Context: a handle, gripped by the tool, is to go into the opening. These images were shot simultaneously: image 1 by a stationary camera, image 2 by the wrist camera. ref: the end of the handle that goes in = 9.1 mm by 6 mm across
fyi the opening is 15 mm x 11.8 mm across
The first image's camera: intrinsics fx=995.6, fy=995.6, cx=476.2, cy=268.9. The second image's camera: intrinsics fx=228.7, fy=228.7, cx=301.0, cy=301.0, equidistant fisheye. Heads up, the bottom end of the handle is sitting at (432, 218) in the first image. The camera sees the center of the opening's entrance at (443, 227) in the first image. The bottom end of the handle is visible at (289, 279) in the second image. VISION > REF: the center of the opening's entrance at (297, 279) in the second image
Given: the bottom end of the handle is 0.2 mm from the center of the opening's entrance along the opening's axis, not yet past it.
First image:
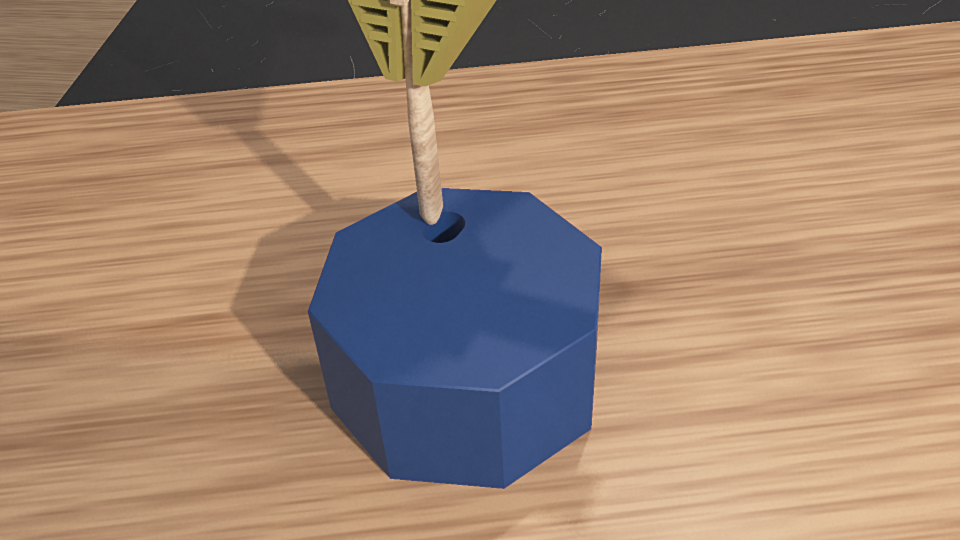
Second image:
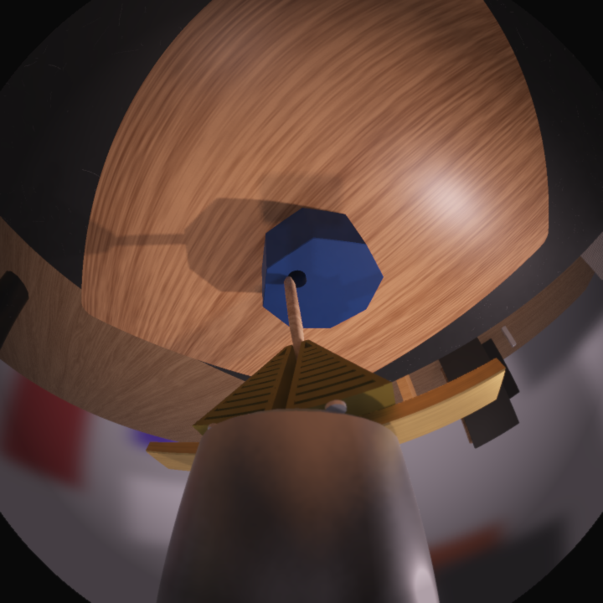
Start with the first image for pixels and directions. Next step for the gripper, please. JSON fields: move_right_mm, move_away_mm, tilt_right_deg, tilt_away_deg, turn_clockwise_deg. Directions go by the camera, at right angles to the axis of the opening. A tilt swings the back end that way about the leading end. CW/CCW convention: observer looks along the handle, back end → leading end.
{"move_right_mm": 3.1, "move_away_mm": -4.2, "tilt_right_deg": 0, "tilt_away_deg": 0, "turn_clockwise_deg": 8}
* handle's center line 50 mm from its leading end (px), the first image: (416, 82)
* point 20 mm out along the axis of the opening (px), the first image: (438, 175)
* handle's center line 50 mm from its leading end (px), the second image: (299, 346)
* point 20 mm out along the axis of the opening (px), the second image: (301, 301)
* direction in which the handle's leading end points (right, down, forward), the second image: [-0.13, -0.72, 0.68]
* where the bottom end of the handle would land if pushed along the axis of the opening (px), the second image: (289, 279)
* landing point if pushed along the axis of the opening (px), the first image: (432, 219)
